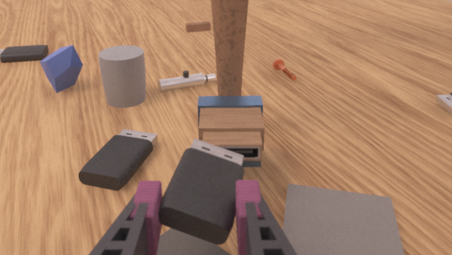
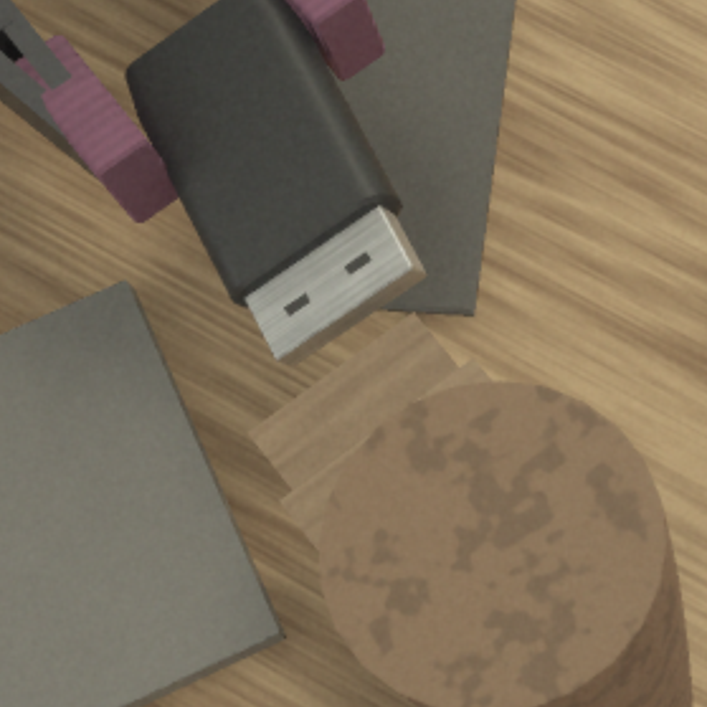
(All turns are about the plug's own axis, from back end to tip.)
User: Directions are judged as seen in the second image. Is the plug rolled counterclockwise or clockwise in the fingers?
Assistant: counterclockwise

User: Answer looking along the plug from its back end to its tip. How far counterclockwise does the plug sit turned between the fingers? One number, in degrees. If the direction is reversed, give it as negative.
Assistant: -16

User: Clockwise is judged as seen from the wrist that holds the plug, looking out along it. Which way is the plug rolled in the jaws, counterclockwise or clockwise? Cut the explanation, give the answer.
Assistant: clockwise

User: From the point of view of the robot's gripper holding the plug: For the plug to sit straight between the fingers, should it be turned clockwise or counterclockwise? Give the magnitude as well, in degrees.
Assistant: counterclockwise, 16°
